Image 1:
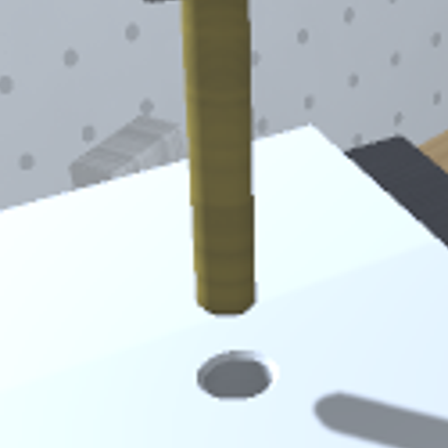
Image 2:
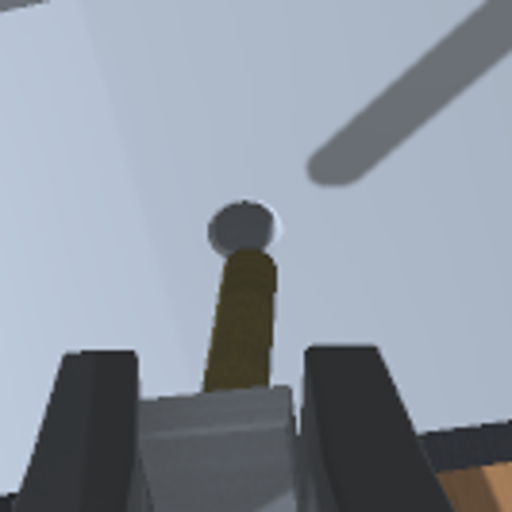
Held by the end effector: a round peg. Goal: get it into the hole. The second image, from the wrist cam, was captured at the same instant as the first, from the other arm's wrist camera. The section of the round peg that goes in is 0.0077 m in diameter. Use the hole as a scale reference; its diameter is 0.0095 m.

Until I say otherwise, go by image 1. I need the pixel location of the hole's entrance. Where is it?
(237, 374)
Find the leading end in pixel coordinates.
(226, 306)
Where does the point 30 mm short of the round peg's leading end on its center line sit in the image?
(217, 62)
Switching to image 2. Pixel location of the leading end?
(250, 270)
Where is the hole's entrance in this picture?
(245, 231)
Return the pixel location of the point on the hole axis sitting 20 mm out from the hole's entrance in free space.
(254, 306)
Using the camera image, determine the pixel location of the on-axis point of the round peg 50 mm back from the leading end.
(224, 475)
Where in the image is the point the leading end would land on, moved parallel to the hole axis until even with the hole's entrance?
(245, 231)
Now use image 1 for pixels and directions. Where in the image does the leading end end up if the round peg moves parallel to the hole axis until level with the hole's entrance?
(237, 374)
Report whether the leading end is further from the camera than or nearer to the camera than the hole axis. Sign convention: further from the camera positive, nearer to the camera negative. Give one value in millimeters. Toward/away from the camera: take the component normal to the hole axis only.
0.0
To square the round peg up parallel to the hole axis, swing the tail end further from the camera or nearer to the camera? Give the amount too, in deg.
nearer, 8 degrees
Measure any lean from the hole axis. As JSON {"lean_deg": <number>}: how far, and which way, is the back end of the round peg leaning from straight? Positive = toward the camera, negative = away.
{"lean_deg": -8}
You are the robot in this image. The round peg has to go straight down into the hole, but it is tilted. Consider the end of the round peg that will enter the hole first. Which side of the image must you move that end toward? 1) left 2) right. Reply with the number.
2
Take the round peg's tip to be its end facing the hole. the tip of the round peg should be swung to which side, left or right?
right
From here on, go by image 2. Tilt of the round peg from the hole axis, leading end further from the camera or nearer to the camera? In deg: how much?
further, 9 degrees
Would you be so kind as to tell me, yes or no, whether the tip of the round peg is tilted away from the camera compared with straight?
Yes
